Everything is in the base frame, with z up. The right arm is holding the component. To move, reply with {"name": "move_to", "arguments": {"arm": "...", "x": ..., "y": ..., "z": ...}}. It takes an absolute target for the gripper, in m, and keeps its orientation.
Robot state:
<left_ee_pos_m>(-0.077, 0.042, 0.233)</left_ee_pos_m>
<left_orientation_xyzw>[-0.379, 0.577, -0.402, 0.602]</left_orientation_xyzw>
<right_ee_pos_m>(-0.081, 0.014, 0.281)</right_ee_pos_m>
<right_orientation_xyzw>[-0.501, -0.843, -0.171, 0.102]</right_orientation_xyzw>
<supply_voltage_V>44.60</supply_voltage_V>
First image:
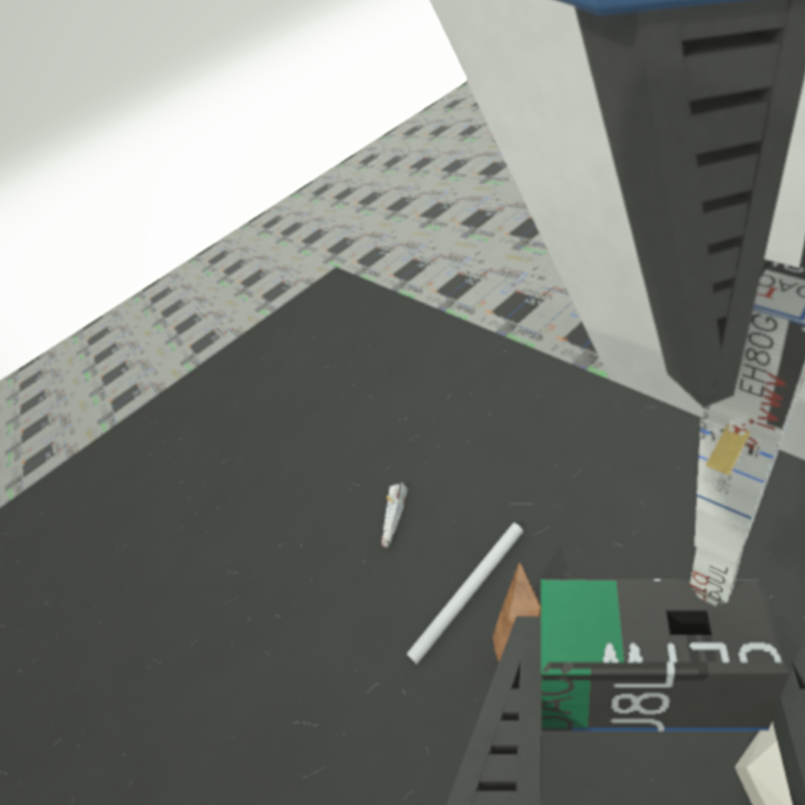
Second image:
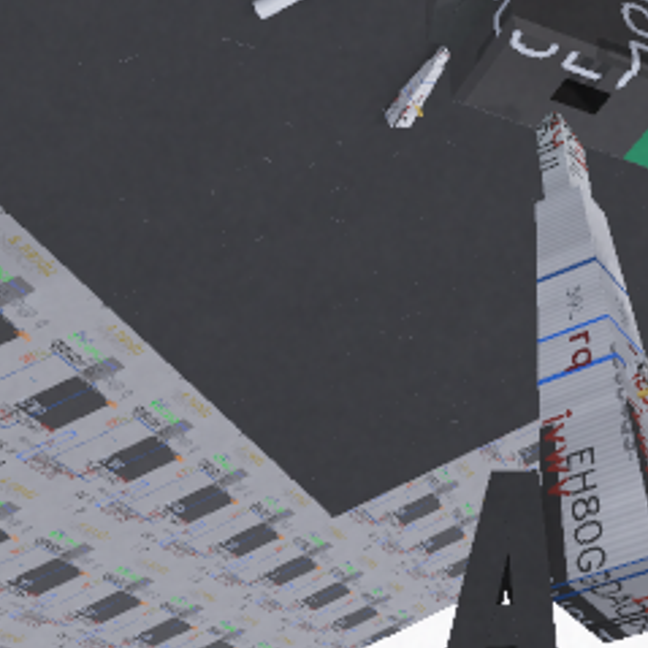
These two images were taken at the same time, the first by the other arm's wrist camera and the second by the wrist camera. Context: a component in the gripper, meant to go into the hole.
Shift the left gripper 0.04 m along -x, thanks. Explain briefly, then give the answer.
Now at (-0.077, 0.042, 0.233)
Move by (-0.040, 0.000, 0.000)
x: -0.077 - 0.040 = -0.117
y: 0.042 + 0.000 = 0.042
z: 0.233 + 0.000 = 0.233
Answer: {"name": "move_to", "arguments": {"arm": "left", "x": -0.117, "y": 0.042, "z": 0.233}}

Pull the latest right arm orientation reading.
[-0.501, -0.843, -0.171, 0.102]
